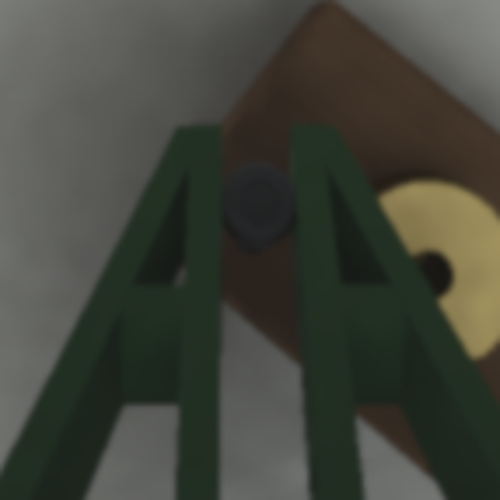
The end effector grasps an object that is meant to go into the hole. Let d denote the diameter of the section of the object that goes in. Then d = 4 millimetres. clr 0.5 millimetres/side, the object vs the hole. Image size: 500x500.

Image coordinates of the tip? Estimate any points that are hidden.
(252, 232)
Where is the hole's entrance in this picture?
(430, 274)
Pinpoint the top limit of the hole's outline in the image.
(429, 249)
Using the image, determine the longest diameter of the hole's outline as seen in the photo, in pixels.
52
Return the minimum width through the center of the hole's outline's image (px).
48
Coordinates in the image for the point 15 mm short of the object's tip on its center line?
(255, 218)
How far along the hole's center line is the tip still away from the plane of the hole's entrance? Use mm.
Unclear when looking along the axis: roughly 7 to 21 mm. A side view would settle it.
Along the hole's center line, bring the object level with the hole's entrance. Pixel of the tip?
(250, 219)
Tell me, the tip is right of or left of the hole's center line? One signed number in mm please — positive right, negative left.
-18.5
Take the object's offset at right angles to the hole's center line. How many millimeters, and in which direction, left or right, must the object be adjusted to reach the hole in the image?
18.5 mm, right
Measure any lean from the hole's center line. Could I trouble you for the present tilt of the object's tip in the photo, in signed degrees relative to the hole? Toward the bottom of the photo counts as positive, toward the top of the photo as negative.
+13.4°
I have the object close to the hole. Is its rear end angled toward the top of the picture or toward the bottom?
Top
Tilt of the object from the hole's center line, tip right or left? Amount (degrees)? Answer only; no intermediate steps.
0.0°
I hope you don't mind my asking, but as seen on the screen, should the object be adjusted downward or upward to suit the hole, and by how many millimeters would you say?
Downward, 5.4 mm
